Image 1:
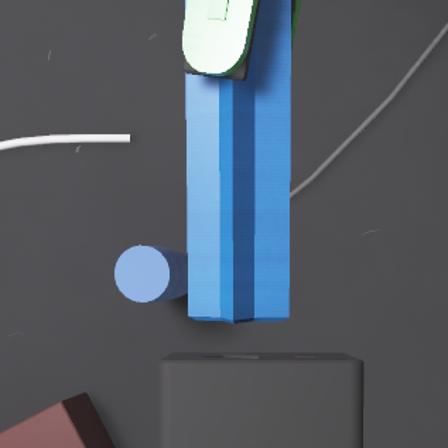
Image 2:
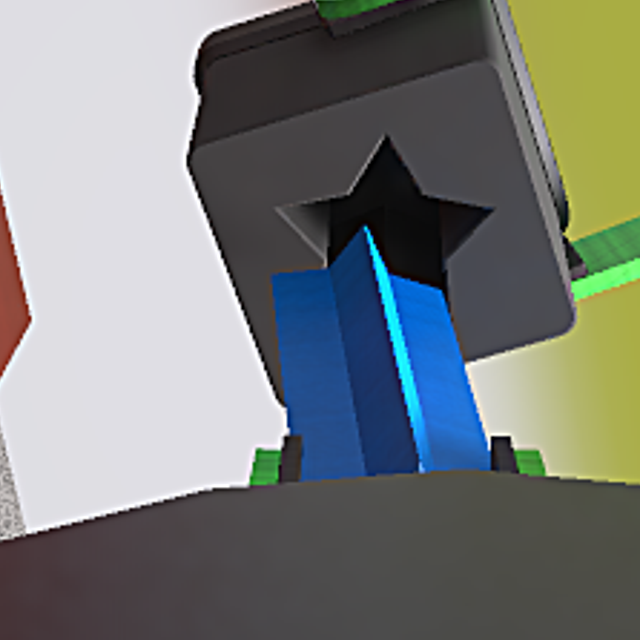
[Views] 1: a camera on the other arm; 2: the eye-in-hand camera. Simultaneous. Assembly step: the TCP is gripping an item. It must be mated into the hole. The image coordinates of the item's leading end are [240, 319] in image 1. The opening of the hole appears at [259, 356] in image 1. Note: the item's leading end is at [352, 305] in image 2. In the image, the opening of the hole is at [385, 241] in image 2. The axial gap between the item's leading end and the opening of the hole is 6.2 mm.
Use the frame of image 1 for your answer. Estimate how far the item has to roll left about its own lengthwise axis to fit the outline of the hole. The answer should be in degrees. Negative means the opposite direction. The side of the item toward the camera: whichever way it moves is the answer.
-8

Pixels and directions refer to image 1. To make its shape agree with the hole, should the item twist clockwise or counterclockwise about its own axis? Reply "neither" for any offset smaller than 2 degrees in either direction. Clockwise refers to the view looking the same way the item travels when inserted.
counterclockwise

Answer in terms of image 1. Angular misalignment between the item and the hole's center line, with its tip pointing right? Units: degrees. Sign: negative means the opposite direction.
0

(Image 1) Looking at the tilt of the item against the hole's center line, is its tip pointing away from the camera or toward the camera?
away

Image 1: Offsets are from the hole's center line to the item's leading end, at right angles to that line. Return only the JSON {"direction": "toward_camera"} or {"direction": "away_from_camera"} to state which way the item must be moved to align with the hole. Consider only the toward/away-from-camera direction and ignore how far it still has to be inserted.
{"direction": "toward_camera"}
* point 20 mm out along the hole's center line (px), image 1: [259, 236]
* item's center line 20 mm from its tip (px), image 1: [240, 201]
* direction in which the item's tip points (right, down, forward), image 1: [0.00, 0.98, 0.18]
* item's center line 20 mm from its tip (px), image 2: [368, 388]
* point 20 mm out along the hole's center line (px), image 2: [385, 323]
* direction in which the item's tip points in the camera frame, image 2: [-0.09, -0.39, 0.92]
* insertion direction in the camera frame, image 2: [0.00, -0.42, 0.91]
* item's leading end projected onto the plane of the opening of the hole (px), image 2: [353, 280]
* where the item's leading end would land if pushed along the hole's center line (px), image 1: [240, 355]
